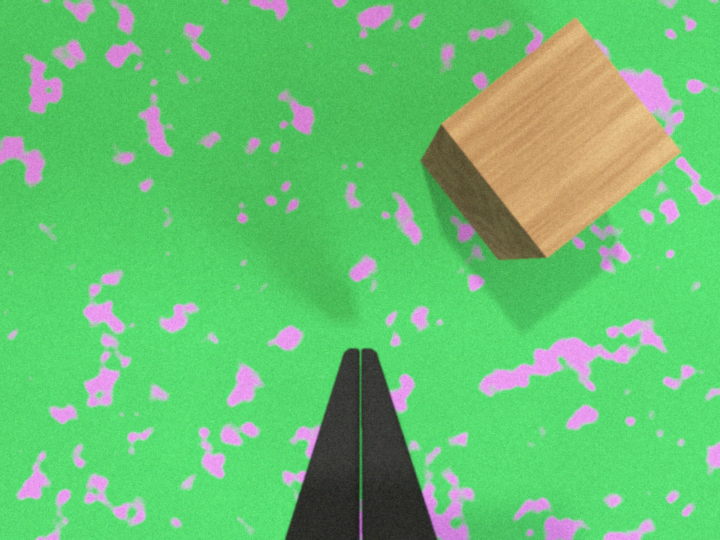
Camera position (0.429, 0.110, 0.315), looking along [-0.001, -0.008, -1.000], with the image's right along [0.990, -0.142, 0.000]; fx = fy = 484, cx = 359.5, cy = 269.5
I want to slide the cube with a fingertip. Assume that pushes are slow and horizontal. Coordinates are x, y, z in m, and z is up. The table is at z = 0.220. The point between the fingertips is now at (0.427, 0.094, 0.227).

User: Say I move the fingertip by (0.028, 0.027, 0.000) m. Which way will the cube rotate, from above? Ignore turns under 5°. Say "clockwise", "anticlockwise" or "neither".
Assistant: neither
